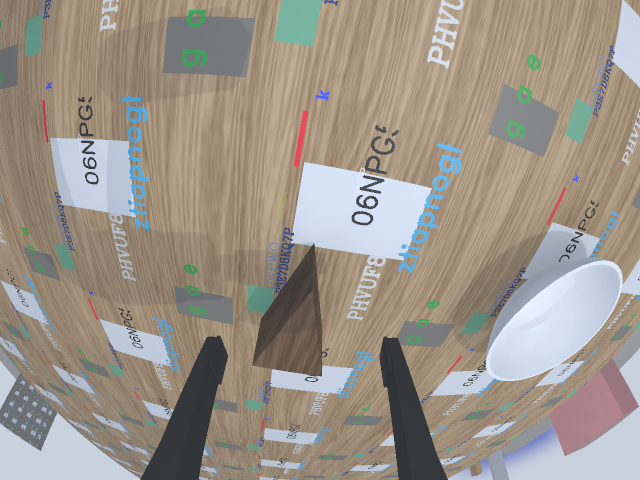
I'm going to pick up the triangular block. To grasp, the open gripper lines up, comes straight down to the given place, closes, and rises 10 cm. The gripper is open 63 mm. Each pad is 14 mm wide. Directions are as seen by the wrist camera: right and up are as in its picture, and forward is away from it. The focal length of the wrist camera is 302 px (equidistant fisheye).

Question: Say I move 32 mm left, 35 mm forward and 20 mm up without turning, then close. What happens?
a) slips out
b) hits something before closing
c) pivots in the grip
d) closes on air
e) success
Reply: b

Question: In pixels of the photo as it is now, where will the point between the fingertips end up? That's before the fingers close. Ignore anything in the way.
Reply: (242, 283)

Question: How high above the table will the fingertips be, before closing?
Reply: 18 mm

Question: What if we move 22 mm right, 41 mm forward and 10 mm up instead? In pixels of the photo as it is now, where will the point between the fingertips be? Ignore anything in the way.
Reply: (348, 303)

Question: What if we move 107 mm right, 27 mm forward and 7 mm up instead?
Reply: (503, 306)

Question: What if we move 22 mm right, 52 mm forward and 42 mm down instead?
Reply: (344, 382)

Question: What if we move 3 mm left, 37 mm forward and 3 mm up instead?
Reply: (299, 318)
